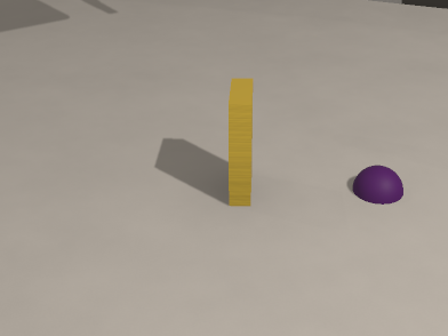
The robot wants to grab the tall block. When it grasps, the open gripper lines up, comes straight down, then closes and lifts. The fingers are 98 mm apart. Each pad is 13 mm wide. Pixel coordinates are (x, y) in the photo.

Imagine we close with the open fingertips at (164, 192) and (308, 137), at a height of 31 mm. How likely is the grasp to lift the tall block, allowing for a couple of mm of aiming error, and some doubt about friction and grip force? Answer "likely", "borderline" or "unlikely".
unlikely
